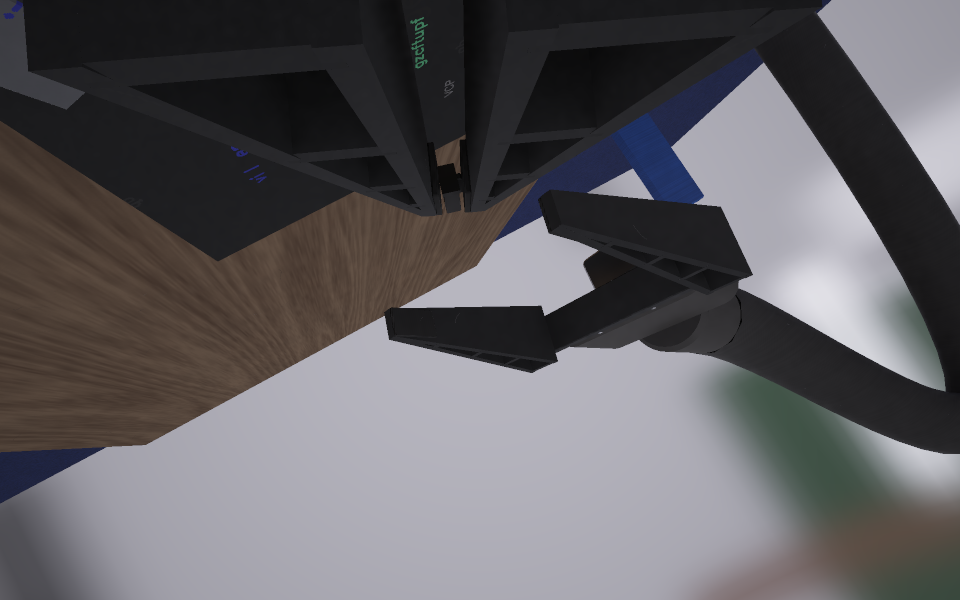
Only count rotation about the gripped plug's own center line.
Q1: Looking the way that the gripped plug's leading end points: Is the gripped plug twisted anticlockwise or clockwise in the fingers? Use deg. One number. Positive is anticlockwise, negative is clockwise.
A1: 7
